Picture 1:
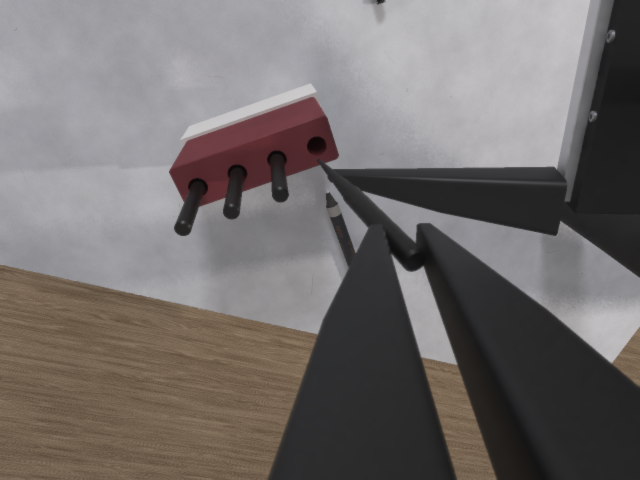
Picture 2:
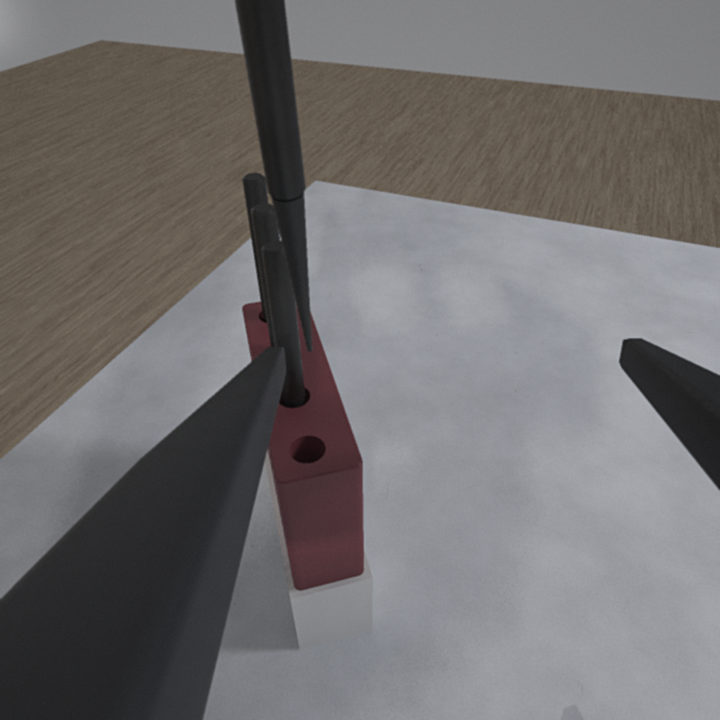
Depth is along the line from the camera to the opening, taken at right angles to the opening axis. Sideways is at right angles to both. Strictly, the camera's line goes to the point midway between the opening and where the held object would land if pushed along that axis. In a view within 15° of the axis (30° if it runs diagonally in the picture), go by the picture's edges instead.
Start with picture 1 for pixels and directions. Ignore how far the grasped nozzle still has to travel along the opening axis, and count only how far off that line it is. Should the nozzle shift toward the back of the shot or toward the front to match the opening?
Toward the back

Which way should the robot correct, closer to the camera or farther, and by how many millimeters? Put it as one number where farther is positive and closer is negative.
+4.2 mm

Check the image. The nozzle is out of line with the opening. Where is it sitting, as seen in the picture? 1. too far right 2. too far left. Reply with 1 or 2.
2

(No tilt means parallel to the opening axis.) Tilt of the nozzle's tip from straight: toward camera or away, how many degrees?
Toward, 4°

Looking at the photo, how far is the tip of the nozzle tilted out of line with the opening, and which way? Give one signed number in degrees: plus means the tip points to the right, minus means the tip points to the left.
-9°

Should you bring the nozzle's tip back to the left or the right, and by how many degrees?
The right, 9°
